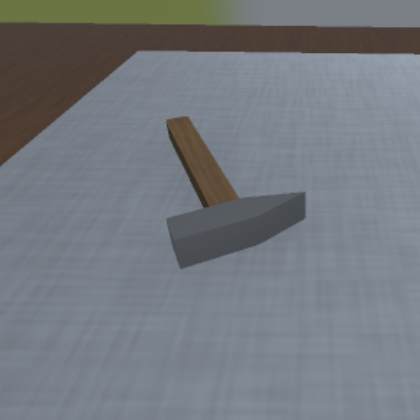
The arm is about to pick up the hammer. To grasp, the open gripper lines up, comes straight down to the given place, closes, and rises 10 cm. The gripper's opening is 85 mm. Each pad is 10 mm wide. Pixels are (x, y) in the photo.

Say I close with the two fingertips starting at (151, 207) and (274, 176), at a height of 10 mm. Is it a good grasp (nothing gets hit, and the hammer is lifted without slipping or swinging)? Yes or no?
Yes
